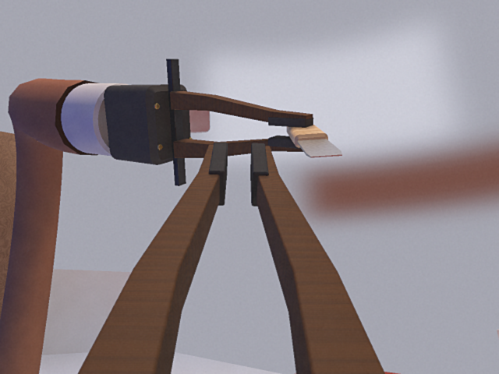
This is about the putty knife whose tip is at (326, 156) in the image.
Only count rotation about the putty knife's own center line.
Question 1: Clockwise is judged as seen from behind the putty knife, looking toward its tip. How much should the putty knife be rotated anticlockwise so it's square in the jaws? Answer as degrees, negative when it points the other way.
+3
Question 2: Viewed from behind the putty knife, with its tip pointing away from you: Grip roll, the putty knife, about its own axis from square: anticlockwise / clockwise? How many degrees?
3° clockwise
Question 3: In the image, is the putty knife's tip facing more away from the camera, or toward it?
Toward
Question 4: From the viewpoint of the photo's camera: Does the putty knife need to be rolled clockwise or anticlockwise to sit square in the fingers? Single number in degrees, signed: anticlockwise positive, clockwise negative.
-3
